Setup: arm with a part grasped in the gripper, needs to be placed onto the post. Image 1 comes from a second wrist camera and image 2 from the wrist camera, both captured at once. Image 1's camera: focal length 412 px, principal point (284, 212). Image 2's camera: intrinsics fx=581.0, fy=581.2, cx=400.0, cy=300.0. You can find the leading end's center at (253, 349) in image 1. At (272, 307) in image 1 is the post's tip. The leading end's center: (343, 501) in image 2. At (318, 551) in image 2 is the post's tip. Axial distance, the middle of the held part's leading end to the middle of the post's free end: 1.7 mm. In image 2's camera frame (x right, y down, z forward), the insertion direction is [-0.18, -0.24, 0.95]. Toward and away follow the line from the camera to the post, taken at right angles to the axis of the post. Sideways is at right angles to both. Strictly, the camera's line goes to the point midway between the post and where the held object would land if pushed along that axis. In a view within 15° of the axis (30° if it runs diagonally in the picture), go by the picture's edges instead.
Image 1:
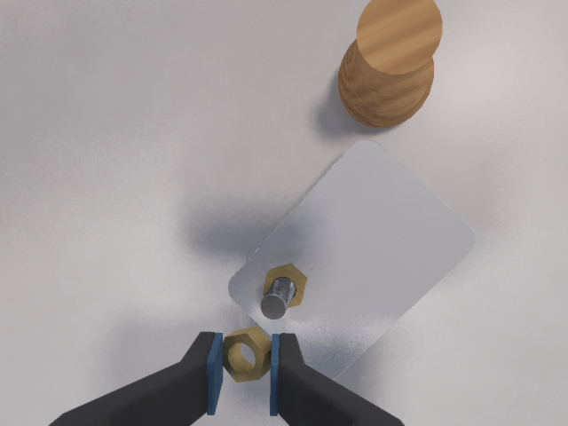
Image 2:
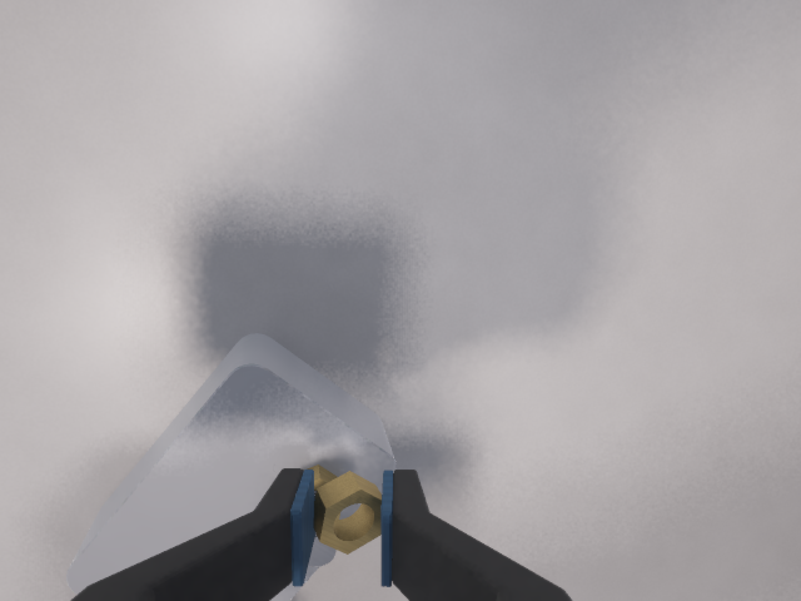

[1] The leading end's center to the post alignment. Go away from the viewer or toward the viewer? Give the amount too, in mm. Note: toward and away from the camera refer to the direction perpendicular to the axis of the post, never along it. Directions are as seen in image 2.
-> Away, 12.0 mm
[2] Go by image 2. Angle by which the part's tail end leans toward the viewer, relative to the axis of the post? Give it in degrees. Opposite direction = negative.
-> -5
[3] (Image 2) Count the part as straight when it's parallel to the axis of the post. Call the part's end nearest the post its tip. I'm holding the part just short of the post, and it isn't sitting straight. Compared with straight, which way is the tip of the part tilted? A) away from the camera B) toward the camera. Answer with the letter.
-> B
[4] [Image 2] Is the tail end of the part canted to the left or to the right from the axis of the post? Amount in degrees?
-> Right, 13 deg
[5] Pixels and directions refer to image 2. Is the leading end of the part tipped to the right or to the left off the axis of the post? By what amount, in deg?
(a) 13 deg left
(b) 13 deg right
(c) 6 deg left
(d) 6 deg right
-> a
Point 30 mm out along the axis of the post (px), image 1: (244, 356)
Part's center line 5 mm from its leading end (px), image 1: (244, 355)
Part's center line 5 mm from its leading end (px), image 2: (351, 516)
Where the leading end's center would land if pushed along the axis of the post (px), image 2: (342, 497)
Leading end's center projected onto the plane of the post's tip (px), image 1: (254, 346)
